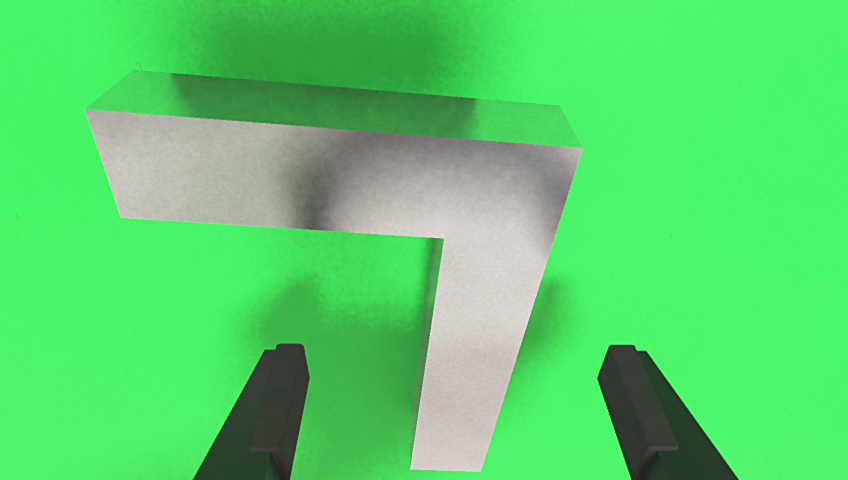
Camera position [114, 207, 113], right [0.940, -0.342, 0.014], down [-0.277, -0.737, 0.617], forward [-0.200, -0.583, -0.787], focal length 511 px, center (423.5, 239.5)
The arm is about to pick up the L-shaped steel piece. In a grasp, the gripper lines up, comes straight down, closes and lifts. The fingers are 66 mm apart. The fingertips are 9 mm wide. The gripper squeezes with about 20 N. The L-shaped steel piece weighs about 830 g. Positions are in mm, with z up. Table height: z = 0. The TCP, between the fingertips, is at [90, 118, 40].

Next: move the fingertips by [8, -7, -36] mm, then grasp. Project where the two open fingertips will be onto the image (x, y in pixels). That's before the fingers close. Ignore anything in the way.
[363, 266] and [595, 267]

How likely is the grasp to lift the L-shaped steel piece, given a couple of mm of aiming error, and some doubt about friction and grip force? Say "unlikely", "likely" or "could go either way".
likely

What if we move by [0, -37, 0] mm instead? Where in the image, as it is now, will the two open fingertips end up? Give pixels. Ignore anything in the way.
[373, 446] and [621, 445]

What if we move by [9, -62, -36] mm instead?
[432, 379] and [621, 379]

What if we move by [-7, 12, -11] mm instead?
[263, 298] and [550, 300]

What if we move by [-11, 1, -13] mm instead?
[271, 325] and [539, 326]

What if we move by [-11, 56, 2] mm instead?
[77, 174] and [488, 178]

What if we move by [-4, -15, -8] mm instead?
[324, 375] and [584, 375]
